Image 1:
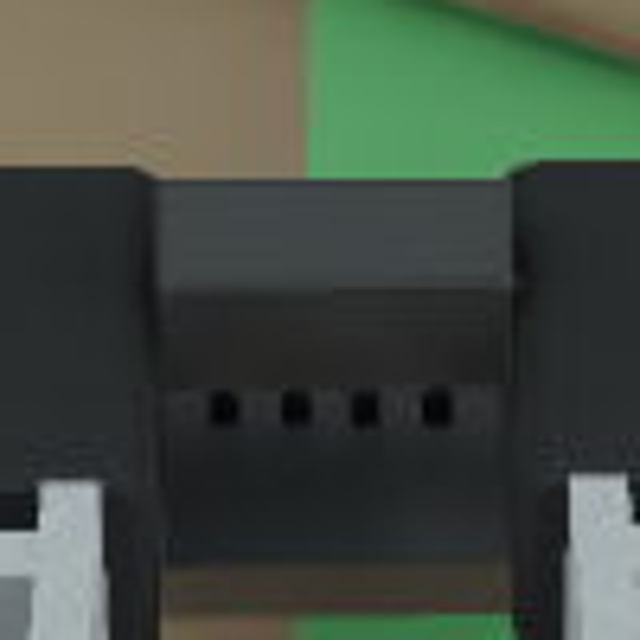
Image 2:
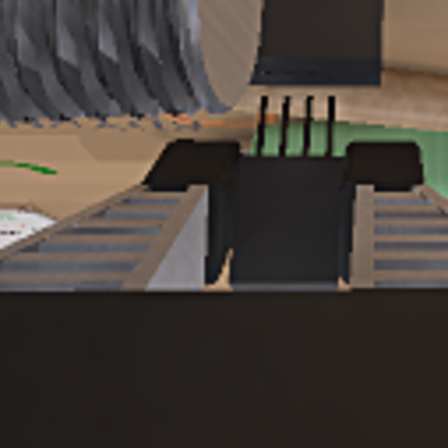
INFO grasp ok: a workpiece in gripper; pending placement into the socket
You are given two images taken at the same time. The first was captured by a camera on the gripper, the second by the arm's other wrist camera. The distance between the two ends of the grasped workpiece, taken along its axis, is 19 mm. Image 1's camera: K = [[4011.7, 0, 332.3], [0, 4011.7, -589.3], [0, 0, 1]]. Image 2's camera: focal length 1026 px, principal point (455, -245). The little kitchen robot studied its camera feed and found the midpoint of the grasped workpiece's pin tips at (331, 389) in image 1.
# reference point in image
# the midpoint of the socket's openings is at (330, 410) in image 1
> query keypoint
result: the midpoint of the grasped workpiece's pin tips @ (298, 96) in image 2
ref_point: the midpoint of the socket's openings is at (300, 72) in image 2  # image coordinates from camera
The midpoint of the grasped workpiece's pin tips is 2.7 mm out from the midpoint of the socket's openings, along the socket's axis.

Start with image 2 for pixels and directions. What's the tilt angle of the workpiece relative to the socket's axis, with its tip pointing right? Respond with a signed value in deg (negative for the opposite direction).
0
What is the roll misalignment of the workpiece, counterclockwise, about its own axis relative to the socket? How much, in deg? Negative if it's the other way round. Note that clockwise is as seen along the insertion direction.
0
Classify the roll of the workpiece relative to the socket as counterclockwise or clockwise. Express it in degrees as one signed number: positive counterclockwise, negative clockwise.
0
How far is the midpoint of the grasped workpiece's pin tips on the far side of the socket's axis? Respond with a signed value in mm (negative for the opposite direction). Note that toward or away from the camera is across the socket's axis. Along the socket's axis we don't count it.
0.1
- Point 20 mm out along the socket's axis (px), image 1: (330, 252)
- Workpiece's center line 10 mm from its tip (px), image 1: (332, 312)
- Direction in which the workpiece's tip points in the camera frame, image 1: [-0.01, 0.47, 0.88]
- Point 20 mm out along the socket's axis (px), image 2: (286, 266)
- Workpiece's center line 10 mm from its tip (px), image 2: (291, 191)
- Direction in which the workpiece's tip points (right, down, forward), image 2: [-0.01, -0.83, 0.55]
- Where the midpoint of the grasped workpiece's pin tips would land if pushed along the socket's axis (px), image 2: (300, 72)
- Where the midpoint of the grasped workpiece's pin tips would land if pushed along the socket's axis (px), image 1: (331, 408)
